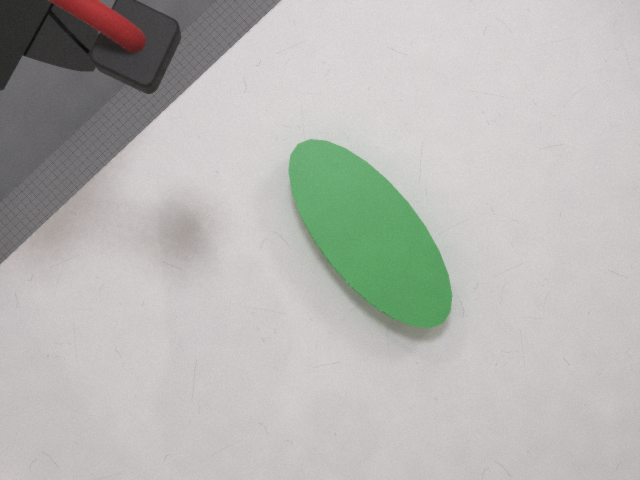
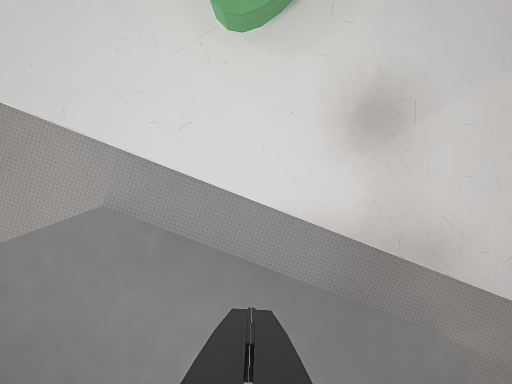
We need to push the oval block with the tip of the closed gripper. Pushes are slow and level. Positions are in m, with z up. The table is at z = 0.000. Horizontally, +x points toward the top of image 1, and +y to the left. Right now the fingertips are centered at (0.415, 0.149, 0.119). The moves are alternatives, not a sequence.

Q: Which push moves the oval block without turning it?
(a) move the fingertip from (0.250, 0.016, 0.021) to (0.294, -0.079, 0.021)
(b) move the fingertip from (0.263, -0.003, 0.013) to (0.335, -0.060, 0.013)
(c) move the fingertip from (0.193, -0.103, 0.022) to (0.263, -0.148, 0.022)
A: (a)

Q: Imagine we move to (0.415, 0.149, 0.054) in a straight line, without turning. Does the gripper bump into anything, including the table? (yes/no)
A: no
